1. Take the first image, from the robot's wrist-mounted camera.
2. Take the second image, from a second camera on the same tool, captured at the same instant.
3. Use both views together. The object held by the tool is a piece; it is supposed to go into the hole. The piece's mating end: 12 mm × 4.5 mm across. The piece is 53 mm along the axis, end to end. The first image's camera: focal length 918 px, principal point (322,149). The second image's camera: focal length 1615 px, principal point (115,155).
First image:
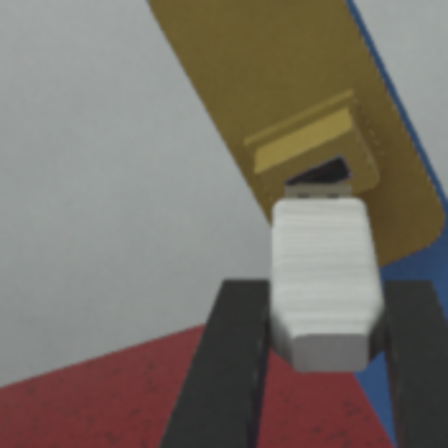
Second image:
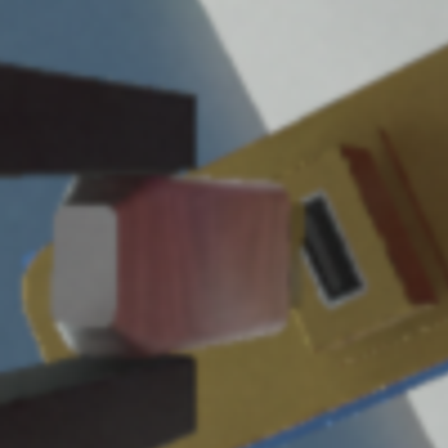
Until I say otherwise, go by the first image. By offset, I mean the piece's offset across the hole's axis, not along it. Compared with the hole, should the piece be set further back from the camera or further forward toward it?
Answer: Further back
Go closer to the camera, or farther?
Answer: Farther.
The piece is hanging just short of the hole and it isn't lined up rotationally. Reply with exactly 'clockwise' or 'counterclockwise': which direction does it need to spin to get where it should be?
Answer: counterclockwise
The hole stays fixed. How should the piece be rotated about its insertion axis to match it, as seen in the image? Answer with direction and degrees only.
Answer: counterclockwise 26 degrees
